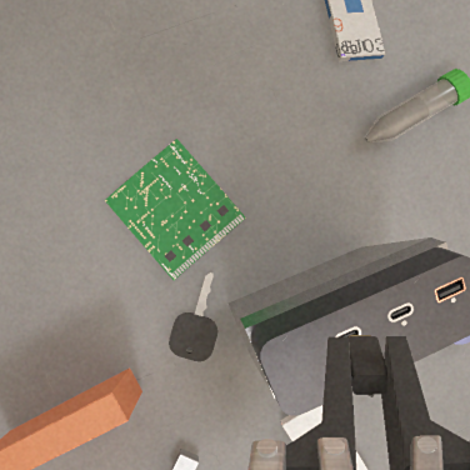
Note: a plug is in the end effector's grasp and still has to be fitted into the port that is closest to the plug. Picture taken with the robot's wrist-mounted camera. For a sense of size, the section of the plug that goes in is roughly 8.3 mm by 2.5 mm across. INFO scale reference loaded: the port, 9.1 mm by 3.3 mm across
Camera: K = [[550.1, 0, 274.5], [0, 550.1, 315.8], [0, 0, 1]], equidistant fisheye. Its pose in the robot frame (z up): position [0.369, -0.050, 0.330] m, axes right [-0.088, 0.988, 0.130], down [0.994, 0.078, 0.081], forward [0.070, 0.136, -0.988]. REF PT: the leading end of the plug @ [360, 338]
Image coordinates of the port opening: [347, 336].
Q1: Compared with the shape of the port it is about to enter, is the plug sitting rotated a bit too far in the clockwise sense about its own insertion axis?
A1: Yes

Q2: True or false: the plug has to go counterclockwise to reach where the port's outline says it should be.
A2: True.

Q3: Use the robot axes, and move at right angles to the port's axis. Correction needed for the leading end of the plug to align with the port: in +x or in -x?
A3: +x

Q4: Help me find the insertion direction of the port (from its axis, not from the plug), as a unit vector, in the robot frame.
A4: [-0.19, -0.10, -0.98]

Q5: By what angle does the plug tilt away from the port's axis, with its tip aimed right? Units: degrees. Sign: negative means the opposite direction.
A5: 16

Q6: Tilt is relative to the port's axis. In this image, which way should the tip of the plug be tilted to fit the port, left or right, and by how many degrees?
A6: Left, 16 degrees

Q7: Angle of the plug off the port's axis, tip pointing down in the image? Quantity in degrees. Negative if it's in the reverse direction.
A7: -1

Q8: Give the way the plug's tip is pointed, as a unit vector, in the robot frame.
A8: [-0.23, 0.18, -0.96]

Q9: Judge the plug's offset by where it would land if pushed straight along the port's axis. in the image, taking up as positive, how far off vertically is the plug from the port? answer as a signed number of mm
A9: +5 mm
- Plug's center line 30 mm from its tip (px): [367, 373]
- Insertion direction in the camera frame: [-0.21, -0.27, 0.94]
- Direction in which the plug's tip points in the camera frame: [0.08, -0.29, 0.95]
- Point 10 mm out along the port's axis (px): [357, 345]
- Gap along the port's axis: 16 mm
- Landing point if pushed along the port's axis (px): [344, 324]
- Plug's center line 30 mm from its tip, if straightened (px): [396, 370]
